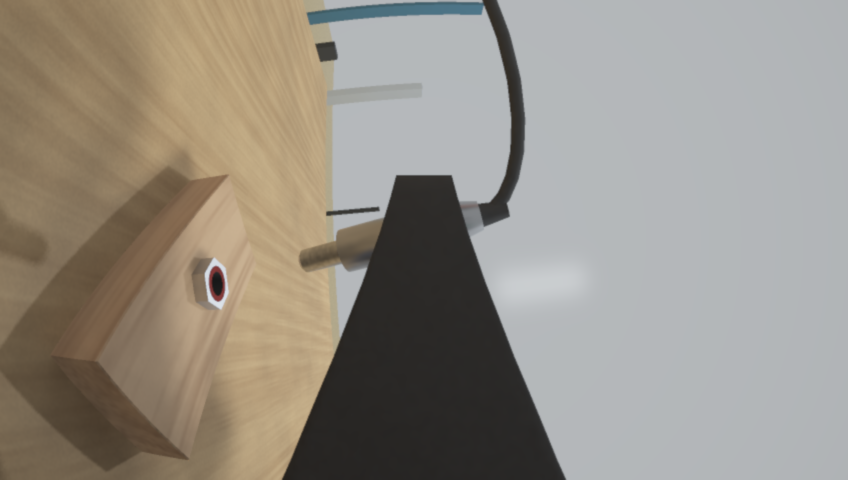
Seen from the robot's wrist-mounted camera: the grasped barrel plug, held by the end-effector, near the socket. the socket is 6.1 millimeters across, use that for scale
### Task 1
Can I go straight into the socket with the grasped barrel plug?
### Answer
Not yet. Swing the grasped barrel plug's rear end 9 degrees down in the image and 11 degrees away from the camera, pivoting on its tip. Shift the grasped barrel plug 3.7 mm down in the image. Then slide it straight in.
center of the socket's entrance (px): (217, 283)
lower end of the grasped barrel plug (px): (302, 261)
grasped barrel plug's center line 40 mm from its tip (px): (472, 217)
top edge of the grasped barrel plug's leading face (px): (300, 253)
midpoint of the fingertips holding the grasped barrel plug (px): (423, 206)
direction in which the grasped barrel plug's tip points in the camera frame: [-0.96, 0.25, 0.12]
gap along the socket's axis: 23.4 mm
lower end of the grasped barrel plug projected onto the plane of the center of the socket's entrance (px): (215, 268)
